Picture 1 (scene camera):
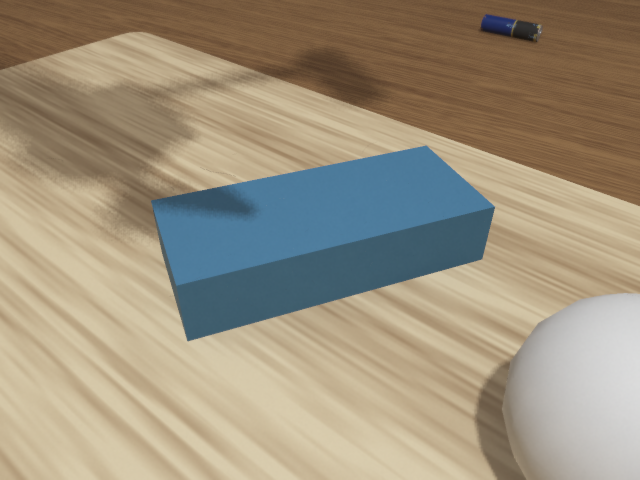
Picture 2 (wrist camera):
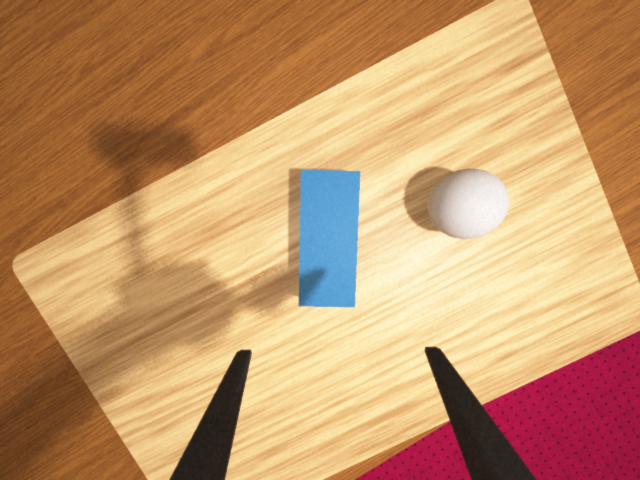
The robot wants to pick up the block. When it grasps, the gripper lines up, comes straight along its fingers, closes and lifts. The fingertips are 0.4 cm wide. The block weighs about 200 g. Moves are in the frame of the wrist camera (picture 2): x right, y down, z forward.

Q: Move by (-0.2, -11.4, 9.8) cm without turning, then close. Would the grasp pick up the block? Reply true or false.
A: false

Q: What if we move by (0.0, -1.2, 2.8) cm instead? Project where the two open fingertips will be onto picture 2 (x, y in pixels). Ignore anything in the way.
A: (263, 312) and (406, 310)

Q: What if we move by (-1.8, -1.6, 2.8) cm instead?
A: (234, 306) and (377, 304)

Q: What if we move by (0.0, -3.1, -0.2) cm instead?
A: (250, 293) and (426, 290)

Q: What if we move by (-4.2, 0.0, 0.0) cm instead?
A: (171, 351) and (345, 348)

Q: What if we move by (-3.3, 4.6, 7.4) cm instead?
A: (235, 367) and (347, 365)

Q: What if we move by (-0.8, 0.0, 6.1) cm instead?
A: (262, 316) and (381, 314)

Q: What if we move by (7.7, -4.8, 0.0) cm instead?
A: (397, 261) and (569, 259)

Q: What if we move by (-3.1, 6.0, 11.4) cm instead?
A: (251, 360) and (344, 359)
